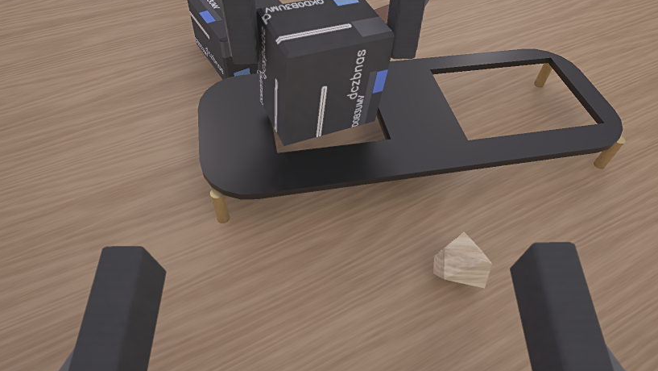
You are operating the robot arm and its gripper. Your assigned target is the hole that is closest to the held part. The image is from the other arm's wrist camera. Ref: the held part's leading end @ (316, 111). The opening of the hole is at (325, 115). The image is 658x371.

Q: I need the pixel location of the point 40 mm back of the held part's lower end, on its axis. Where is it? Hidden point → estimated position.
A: (325, 27)
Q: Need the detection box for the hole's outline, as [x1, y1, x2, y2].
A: [267, 85, 388, 151]
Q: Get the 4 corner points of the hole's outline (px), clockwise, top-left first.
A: (267, 95), (367, 85), (388, 137), (277, 151)
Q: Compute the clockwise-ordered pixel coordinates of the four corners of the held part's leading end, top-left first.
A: (262, 101), (343, 82), (370, 121), (285, 145)
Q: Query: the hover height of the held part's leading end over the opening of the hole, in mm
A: 3.0 mm
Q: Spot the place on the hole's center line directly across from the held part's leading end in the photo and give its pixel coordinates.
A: (325, 110)
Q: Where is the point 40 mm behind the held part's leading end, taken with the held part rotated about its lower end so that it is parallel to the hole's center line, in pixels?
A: (318, 25)
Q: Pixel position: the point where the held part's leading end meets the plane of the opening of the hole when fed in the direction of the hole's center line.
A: (316, 117)
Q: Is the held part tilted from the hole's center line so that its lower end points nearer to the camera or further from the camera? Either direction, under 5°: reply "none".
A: none
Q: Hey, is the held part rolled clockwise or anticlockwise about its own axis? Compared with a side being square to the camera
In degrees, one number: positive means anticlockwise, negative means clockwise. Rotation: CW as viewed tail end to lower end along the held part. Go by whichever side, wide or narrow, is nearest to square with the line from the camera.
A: 28.4
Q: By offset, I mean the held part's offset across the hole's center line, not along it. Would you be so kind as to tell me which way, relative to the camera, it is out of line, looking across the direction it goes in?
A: Toward the camera
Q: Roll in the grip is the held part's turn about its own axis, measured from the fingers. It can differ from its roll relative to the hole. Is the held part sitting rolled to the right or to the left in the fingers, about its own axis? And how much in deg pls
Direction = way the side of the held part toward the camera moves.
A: right, 21.2°
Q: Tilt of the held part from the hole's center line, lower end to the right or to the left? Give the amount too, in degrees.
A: left, 3.4°
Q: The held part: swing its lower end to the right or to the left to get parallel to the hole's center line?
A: right
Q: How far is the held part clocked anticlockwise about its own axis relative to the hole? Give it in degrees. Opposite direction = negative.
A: 13.6
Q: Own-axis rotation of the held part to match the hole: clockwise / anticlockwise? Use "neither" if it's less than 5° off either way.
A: clockwise
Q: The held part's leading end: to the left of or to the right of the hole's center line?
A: left
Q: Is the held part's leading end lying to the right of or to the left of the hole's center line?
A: left
